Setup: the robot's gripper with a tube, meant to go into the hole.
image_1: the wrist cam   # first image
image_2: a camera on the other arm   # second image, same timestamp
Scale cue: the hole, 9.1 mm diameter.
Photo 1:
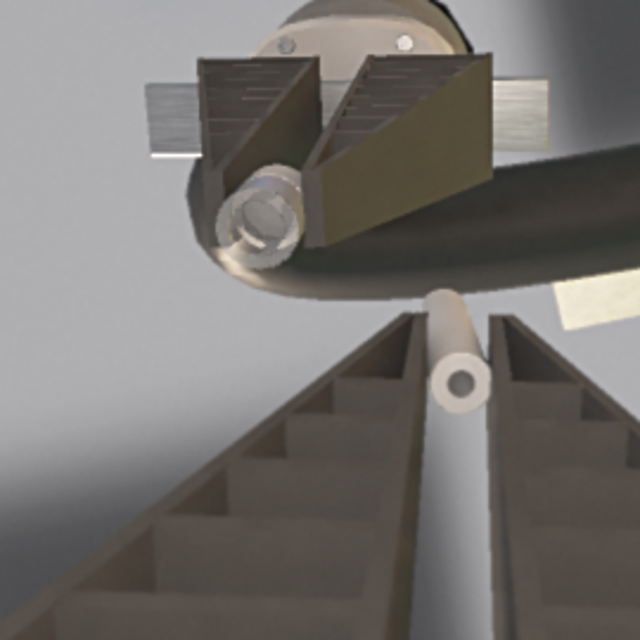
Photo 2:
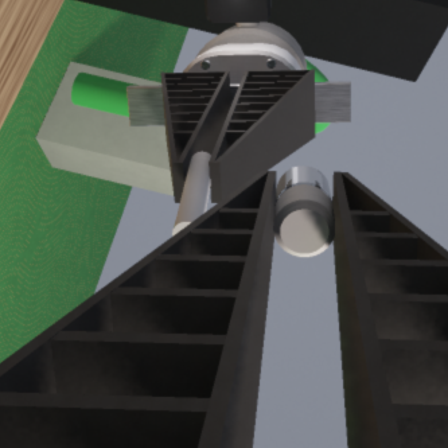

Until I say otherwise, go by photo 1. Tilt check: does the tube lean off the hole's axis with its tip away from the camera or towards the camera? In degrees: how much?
away, 7.2°
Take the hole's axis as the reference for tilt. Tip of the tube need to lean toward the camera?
Yes
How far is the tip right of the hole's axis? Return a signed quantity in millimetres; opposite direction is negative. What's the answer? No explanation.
33.6
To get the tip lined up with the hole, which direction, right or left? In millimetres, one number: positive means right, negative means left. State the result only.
-33.6
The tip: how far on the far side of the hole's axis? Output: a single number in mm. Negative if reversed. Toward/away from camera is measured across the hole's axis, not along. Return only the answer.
2.2
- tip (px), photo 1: (443, 312)
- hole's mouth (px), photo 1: (257, 228)
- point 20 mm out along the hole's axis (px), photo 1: (232, 259)
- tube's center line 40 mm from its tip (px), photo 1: (458, 372)
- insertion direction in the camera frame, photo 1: [0.02, -0.27, 0.96]
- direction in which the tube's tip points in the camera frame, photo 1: [-0.03, -0.16, 0.99]
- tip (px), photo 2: (187, 234)
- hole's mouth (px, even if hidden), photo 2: (303, 191)
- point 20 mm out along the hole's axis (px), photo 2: (302, 165)
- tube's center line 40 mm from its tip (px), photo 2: (200, 169)
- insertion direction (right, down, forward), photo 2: [-0.01, 0.28, -0.96]
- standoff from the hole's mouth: 3.1 mm
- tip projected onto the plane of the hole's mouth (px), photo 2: (185, 239)
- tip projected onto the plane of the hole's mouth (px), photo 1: (443, 306)
